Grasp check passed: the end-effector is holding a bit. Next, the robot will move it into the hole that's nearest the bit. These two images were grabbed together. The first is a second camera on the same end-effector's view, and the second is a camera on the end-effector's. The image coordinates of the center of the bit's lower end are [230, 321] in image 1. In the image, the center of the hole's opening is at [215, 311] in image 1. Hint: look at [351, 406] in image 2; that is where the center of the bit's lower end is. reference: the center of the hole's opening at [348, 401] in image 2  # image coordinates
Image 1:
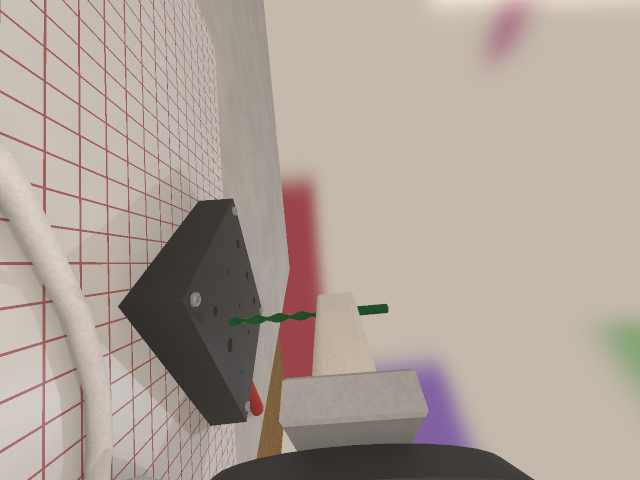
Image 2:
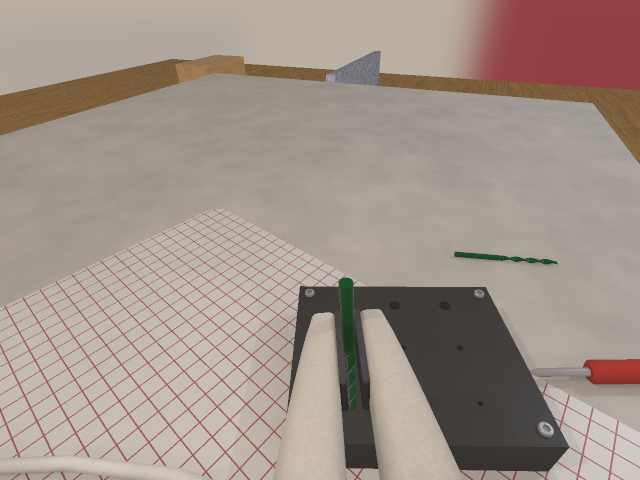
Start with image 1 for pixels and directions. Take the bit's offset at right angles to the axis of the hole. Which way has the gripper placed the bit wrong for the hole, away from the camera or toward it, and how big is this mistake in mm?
Toward the camera, 3.3 mm.

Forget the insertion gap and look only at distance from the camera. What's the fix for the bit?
Move it away from the camera.

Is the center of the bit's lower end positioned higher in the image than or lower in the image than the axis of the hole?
lower

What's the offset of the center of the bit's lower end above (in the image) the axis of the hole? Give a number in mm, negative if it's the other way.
-4.8

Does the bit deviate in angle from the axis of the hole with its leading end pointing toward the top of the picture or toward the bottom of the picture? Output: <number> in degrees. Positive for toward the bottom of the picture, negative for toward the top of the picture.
0

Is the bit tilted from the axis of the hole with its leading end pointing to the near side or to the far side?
far side

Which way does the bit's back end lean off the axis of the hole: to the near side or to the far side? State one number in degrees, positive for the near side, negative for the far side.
5

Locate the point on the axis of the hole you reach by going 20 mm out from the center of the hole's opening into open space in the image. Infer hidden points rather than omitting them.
[263, 307]

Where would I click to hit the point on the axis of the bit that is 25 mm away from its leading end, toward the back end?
[291, 316]

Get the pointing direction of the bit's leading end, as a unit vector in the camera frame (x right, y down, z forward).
[-0.99, 0.10, 0.03]

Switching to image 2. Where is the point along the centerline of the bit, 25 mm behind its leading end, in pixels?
[349, 368]

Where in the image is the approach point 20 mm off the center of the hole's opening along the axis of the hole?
[350, 371]

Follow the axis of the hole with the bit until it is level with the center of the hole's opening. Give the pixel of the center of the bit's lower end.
[350, 417]

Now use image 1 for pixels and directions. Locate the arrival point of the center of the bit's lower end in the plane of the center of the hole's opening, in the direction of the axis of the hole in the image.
[211, 323]

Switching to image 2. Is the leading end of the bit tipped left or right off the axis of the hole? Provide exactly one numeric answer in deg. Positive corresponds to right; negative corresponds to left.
3
